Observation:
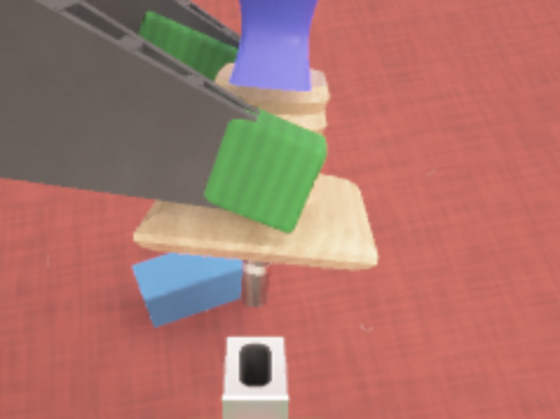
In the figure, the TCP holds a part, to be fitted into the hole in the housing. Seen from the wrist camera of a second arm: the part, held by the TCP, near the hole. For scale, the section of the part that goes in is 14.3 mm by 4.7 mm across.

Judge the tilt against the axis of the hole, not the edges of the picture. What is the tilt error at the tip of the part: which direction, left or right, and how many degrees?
Left, 5°
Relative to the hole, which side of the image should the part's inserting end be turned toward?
Right
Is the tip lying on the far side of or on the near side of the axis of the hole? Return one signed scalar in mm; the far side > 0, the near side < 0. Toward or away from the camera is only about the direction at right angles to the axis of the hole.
-0.1
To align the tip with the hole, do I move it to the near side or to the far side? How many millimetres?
far side, 0.1 mm
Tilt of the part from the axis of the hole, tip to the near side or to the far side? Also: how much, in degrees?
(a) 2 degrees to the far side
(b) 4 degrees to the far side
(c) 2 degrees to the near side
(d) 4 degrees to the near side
d
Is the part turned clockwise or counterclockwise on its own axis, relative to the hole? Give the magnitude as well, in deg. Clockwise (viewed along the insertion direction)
clockwise, 4 degrees
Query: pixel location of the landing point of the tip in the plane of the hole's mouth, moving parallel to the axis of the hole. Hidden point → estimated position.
(255, 364)
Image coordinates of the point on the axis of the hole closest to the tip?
(255, 291)
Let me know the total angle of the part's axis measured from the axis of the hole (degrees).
6 degrees
